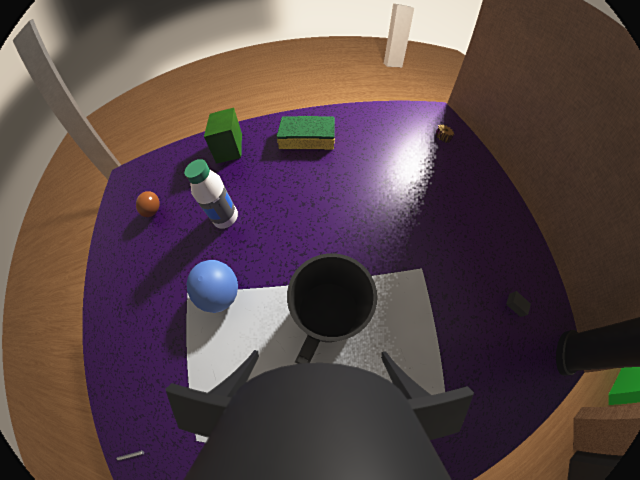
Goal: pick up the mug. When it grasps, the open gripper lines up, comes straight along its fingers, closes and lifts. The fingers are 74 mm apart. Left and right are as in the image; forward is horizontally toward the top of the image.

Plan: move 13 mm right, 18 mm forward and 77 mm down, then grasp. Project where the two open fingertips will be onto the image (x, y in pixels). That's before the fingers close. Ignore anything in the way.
[294, 332] and [373, 332]

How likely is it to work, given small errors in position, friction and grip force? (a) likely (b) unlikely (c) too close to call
a
